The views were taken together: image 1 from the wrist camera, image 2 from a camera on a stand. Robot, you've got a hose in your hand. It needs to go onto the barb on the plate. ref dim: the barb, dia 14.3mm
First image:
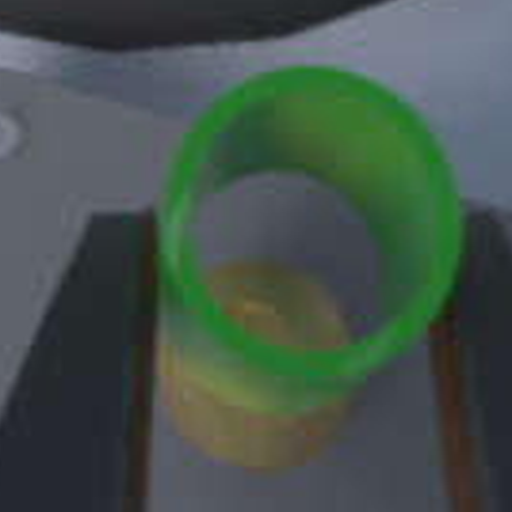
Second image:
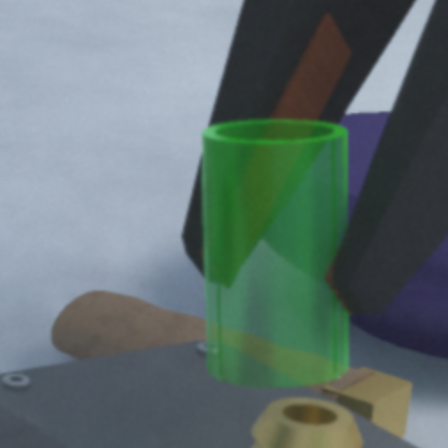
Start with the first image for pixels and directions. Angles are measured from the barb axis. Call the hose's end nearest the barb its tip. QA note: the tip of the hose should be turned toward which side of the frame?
Right
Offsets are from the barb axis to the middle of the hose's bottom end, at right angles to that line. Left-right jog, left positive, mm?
3 mm
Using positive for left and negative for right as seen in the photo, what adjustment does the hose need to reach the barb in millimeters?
+3 mm
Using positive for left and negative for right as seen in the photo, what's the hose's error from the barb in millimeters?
-3 mm
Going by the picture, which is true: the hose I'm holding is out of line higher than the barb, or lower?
higher
